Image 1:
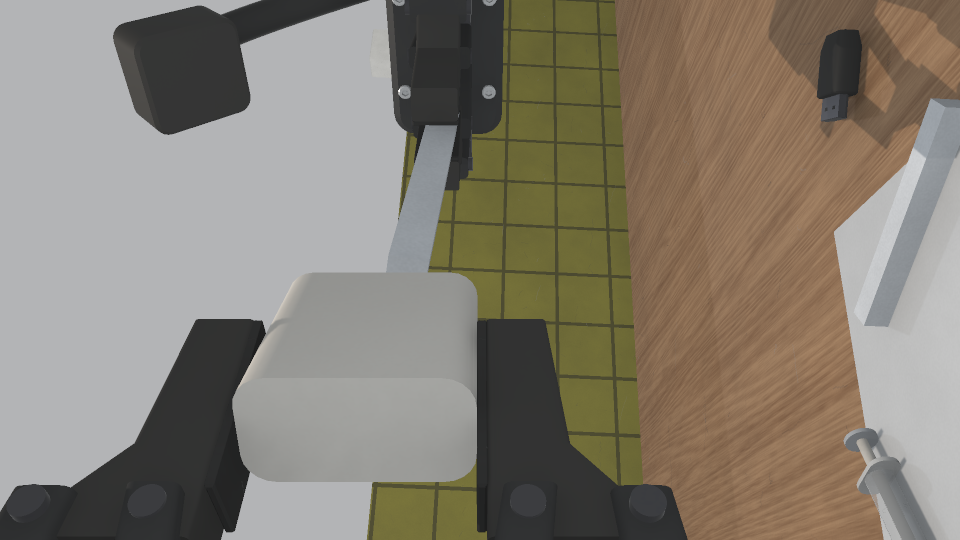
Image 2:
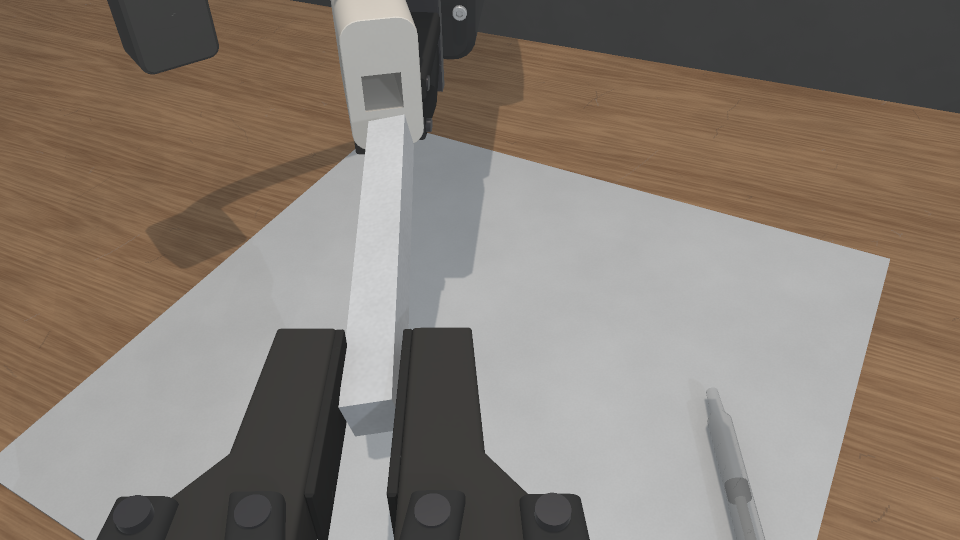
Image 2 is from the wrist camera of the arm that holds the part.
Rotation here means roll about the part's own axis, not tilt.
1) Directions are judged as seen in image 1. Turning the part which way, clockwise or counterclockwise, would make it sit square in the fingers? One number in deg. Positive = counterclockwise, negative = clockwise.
+10

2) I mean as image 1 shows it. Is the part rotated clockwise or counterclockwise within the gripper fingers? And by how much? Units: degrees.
clockwise, 10°

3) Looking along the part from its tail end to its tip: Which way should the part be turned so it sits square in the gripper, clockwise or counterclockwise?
clockwise
